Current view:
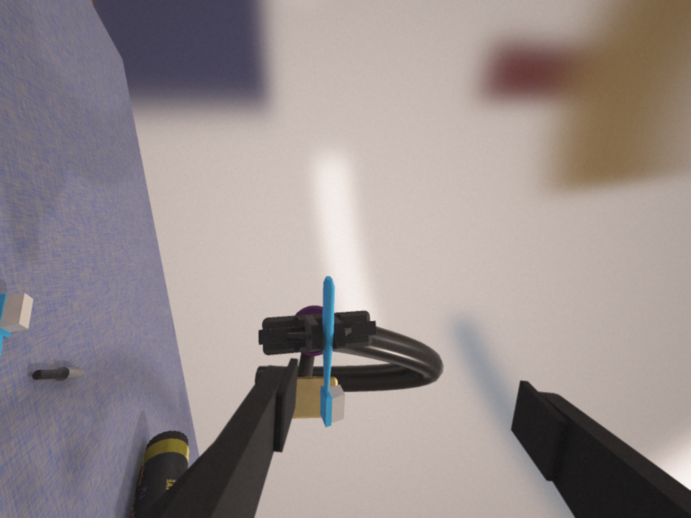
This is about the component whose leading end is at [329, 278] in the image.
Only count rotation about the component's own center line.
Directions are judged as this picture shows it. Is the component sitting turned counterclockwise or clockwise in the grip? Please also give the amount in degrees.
counterclockwise, 13°
